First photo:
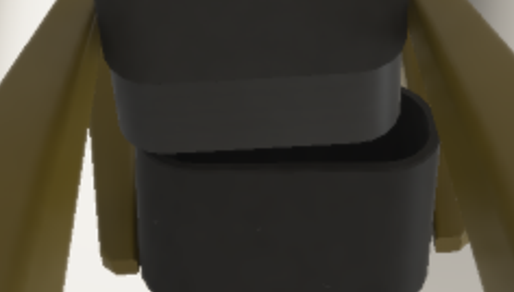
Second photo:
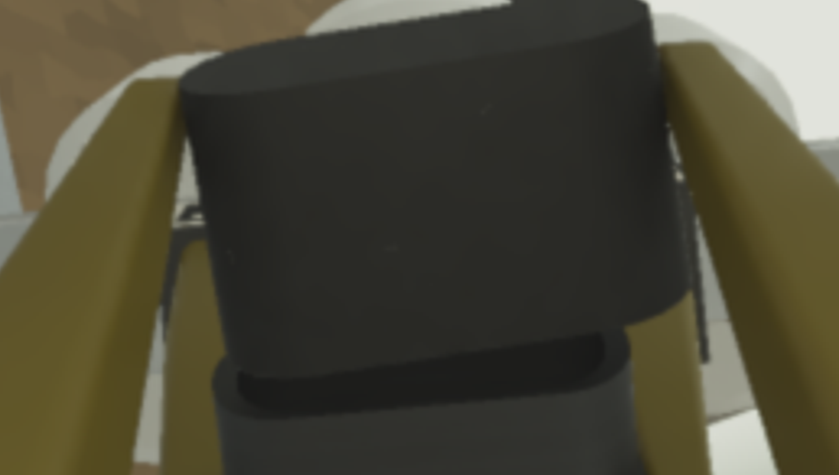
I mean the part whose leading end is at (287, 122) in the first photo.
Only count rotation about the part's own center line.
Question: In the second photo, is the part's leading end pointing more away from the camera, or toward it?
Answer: away
